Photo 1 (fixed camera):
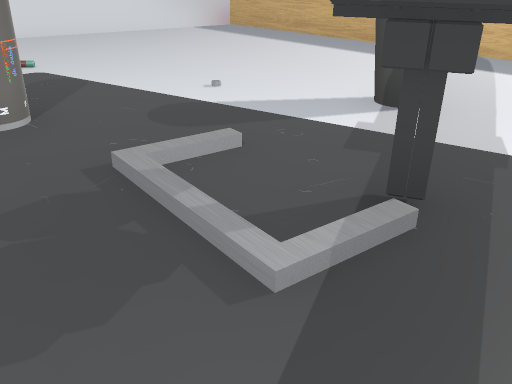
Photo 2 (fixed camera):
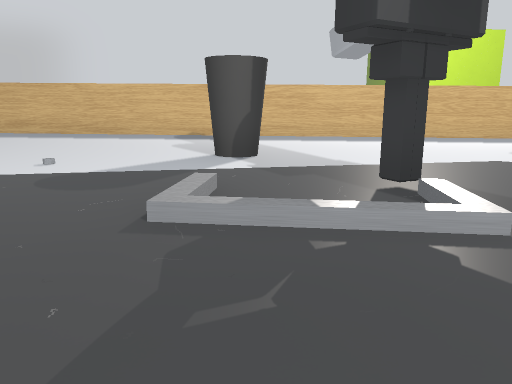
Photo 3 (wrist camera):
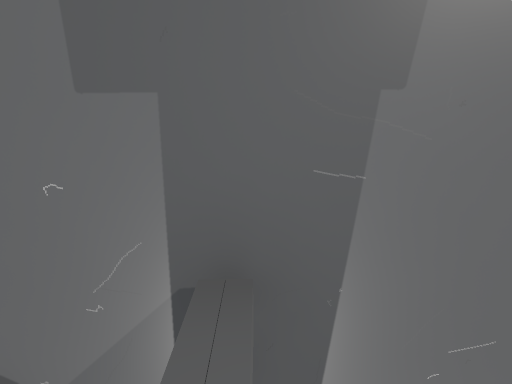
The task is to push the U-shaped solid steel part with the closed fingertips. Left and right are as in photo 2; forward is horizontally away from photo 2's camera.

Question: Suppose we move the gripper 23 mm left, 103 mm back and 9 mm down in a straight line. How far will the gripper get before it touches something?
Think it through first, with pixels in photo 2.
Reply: Path of the gripper's tip: [399, 179] to [422, 234]
Height above the table: 5 mm to -3 mm
After 16 mm, a finger hits the U-shaped solid steel part at [418, 185].
Answer: About 16 mm
